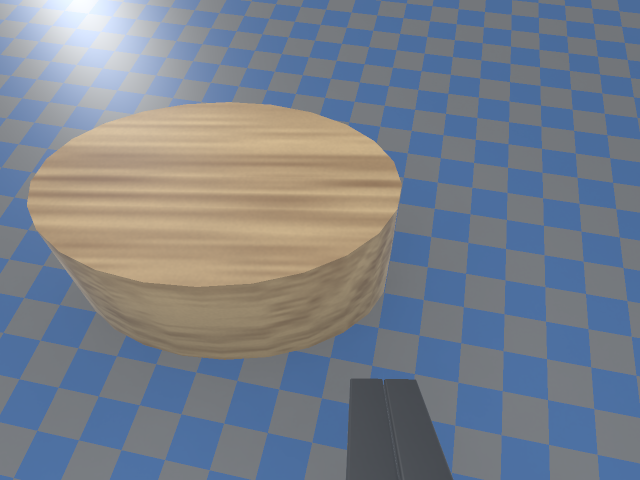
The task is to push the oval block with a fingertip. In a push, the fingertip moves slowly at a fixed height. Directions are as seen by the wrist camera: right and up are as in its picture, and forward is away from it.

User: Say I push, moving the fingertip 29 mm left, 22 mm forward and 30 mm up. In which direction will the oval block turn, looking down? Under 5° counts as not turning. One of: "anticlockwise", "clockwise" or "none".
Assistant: none

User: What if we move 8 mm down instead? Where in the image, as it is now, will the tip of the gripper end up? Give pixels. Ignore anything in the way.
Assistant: (381, 453)

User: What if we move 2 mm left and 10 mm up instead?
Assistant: (370, 361)
